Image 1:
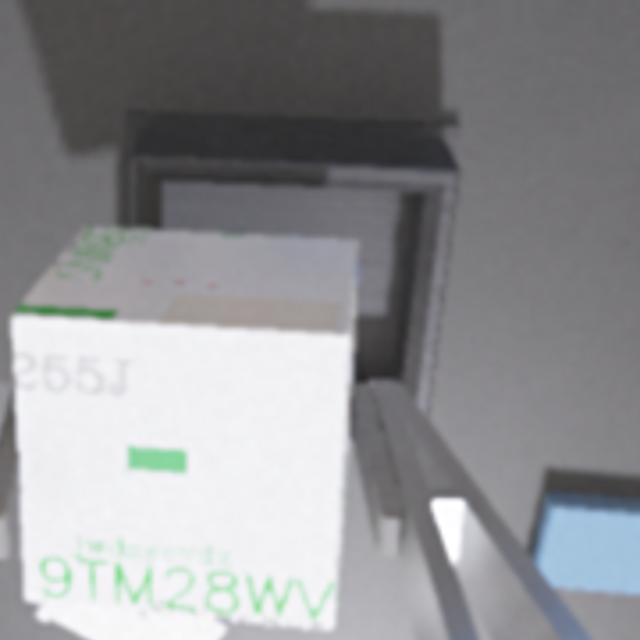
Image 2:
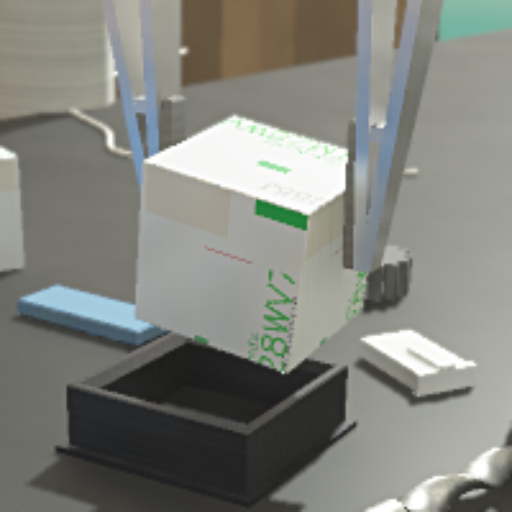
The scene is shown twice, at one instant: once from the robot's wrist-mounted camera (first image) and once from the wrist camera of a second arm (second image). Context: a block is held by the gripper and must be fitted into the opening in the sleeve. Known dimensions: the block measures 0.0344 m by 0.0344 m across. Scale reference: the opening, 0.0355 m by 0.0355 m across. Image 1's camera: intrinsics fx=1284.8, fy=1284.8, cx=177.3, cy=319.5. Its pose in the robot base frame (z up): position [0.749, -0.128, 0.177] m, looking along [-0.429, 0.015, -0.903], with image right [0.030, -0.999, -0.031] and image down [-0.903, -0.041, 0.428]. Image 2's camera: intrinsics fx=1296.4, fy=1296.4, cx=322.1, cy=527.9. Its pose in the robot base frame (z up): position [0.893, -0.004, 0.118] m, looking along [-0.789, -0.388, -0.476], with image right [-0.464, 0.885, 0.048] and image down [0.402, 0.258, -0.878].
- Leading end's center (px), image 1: (217, 360)
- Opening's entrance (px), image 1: (285, 312)
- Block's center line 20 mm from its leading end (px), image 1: (194, 426)
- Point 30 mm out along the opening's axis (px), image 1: (297, 420)
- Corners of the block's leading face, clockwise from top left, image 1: (84, 226), (358, 239), (345, 489), (90, 469)
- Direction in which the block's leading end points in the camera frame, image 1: [0.16, -0.35, 0.92]
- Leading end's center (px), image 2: (251, 314)
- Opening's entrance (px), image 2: (211, 374)
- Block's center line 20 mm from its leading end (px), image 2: (261, 222)
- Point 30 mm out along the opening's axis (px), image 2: (212, 235)
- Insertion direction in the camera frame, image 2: [-0.05, 0.88, 0.48]
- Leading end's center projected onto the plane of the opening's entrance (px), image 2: (250, 383)
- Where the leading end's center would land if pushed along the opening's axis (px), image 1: (217, 311)
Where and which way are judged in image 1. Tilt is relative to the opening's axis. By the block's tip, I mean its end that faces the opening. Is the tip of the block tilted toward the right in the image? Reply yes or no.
yes
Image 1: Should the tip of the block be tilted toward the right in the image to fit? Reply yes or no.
no
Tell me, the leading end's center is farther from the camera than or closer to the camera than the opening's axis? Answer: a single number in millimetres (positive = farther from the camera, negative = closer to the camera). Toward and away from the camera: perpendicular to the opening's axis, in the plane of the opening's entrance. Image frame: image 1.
-1
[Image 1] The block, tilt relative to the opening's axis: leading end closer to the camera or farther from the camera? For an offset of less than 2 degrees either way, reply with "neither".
Farther
